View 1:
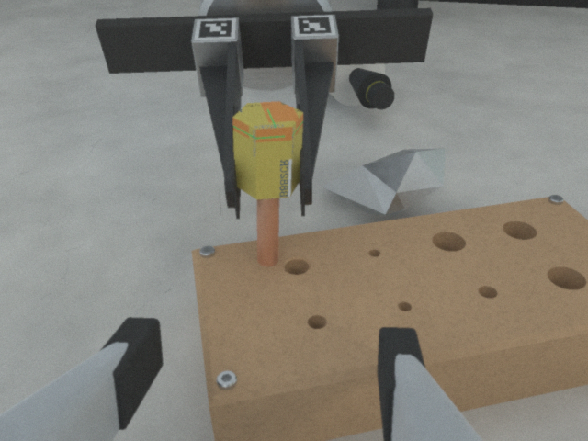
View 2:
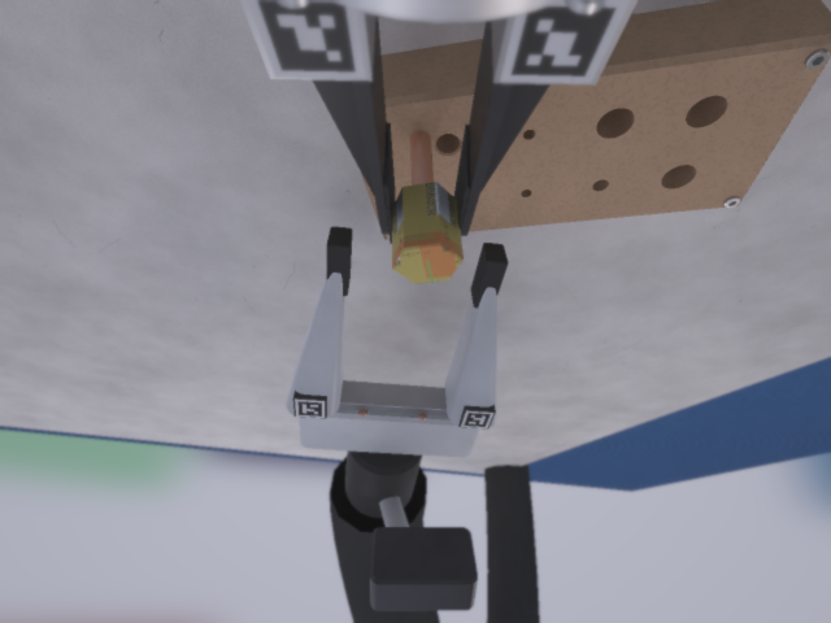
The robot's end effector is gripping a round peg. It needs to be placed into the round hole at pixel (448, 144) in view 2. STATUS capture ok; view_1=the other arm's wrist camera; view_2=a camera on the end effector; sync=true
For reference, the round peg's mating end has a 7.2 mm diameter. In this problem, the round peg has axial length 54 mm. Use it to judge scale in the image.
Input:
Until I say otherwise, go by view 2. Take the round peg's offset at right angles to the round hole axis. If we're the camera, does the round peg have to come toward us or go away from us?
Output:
away from us

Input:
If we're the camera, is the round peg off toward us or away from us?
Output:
toward us

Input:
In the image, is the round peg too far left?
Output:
Yes

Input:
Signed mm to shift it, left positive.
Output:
-9.6 mm

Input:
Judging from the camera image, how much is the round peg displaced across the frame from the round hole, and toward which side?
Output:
9.6 mm toward the left

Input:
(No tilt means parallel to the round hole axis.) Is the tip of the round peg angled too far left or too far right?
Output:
Too far left

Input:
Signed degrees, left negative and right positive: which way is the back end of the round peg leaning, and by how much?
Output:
+3°

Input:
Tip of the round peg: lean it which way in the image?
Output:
Right
